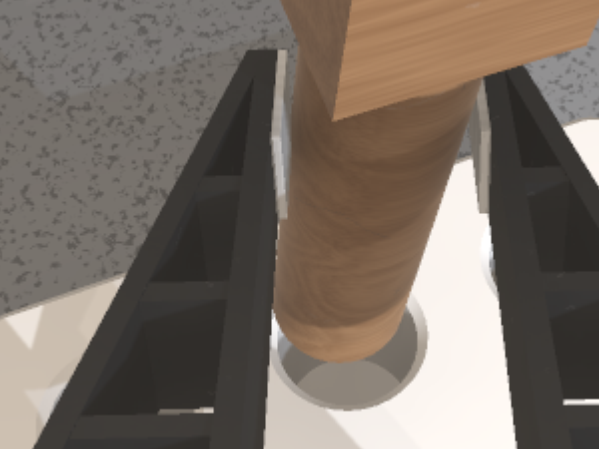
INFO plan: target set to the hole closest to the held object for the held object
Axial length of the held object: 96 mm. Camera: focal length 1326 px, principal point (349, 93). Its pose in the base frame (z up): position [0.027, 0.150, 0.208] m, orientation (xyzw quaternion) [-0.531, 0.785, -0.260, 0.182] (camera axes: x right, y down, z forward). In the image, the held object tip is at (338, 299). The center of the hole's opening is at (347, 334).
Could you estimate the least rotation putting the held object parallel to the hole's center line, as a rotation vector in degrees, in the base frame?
[-3, 8, 0]

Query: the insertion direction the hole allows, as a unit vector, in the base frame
[0.00, 0.00, -1.00]

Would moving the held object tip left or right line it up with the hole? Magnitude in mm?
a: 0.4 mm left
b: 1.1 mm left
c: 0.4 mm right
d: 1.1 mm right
d

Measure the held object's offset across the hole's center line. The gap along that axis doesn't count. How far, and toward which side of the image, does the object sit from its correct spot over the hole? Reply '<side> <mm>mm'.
left 1.1mm

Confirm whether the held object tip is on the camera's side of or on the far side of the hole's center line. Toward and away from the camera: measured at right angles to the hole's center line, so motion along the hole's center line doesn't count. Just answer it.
camera's side

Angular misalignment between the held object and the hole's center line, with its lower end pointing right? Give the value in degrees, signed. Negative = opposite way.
-5

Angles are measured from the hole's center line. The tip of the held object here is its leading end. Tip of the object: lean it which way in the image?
Right

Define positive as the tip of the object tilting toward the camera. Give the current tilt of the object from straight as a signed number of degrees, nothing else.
-7

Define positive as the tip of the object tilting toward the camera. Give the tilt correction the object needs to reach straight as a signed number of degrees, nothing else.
7

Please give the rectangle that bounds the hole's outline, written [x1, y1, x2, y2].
[276, 272, 418, 401]

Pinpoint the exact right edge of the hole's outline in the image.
(417, 332)

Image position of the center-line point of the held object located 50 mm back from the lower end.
(381, 101)

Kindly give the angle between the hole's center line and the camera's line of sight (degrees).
27°

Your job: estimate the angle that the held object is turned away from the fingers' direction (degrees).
66°

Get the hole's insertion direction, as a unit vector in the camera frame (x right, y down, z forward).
[0.01, 0.60, 0.80]

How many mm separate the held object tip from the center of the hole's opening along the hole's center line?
11.3 mm

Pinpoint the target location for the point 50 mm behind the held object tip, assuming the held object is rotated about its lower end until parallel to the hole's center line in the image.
(330, 51)

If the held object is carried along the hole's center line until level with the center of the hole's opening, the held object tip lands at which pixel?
(339, 339)
